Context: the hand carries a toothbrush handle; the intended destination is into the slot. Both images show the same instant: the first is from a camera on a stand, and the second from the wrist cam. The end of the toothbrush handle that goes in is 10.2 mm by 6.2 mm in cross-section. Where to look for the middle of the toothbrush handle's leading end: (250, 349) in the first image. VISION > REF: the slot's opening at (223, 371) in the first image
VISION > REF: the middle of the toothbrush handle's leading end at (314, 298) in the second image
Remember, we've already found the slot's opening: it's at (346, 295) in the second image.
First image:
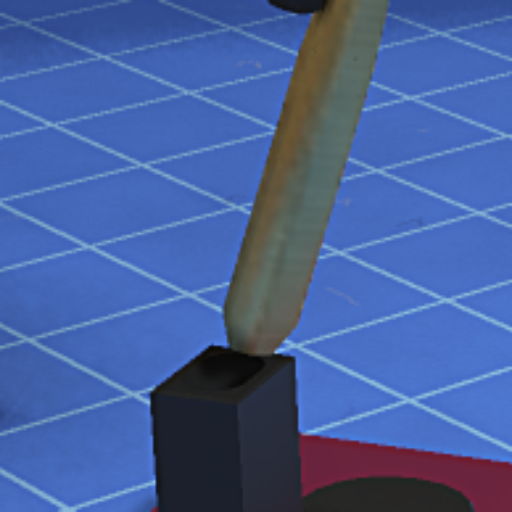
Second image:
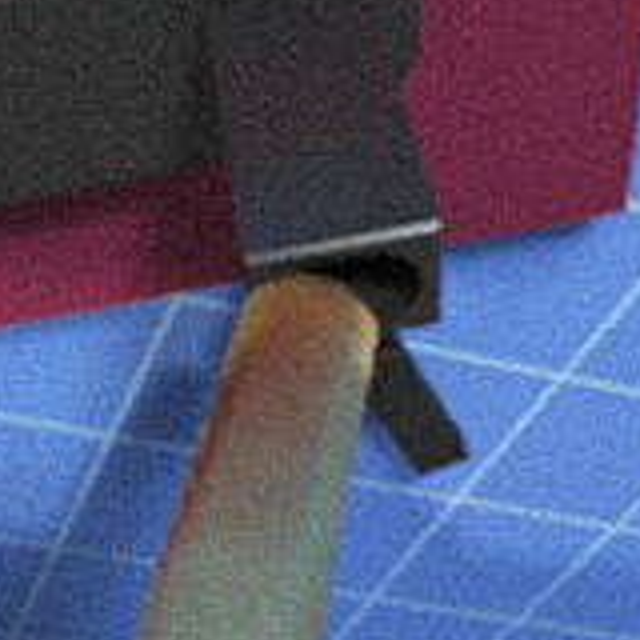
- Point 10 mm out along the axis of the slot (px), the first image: (218, 291)
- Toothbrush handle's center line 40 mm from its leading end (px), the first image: (347, 25)
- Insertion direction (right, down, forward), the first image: [-0.03, 0.93, 0.38]
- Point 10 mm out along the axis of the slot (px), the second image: (367, 385)
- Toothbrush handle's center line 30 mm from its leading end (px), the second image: (248, 555)
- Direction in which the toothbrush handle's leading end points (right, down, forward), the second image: [0.29, -0.62, 0.72]
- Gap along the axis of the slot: 2.2 mm
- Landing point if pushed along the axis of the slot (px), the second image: (310, 279)
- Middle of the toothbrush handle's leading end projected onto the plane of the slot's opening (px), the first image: (251, 366)
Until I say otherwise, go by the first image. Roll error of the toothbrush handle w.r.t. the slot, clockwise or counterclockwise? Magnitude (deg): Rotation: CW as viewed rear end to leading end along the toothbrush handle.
Clockwise, 18°
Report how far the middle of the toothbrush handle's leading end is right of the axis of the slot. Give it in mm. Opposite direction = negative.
+3.3
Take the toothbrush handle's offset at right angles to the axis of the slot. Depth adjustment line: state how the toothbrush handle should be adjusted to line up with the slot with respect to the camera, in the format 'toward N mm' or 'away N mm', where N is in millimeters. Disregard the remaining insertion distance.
toward 1.2 mm
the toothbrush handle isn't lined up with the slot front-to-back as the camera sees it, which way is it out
back, away from the camera
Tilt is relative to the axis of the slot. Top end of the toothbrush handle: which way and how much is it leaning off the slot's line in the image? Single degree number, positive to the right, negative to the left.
19°
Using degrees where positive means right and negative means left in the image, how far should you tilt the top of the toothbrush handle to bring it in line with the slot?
-19°
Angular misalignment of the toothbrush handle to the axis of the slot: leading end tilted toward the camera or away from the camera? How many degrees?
Toward, 7°
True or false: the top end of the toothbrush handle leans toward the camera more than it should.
False
